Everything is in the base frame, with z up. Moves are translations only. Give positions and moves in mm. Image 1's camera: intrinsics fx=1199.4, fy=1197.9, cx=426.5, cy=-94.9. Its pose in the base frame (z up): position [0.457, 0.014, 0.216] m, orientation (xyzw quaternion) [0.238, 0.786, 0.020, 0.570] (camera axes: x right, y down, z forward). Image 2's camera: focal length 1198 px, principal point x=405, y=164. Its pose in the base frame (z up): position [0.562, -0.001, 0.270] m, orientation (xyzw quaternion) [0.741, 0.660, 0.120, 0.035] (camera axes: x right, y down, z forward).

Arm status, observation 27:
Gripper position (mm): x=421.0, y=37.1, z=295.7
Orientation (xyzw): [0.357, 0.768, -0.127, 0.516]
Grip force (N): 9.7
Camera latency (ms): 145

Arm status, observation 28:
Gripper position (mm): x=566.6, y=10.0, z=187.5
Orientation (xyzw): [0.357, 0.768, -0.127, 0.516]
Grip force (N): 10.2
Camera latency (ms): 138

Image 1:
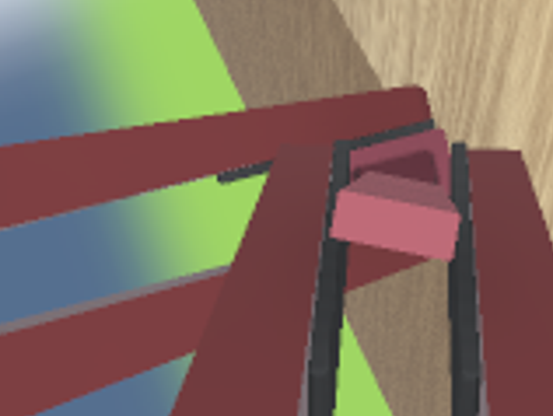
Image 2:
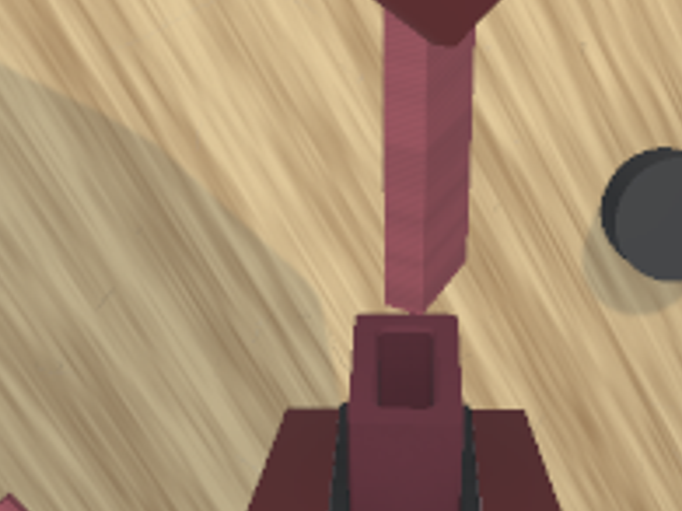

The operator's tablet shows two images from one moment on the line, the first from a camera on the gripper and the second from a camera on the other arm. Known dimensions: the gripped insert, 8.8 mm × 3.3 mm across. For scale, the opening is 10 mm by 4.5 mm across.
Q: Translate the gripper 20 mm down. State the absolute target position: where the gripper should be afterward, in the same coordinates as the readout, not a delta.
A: x=566.6, y=10.0, z=167.5

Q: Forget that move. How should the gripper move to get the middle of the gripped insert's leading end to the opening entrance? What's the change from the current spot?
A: x=7.5, y=-2.2, z=-1.7
